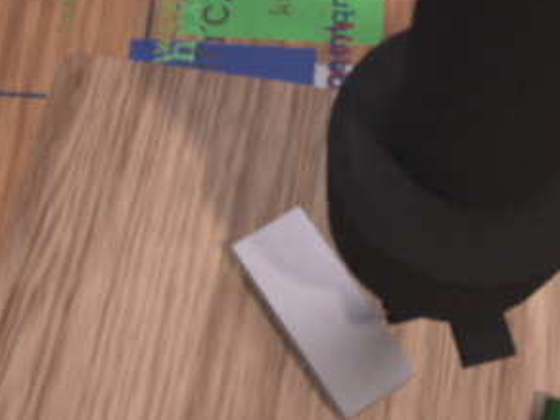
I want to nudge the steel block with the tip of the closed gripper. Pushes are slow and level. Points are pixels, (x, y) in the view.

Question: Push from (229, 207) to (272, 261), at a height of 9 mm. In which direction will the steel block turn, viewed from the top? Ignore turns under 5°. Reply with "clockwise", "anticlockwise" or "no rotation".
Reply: no rotation

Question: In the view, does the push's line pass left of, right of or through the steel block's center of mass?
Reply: Through it

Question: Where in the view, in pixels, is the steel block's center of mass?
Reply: (322, 317)

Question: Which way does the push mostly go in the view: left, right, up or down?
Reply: down
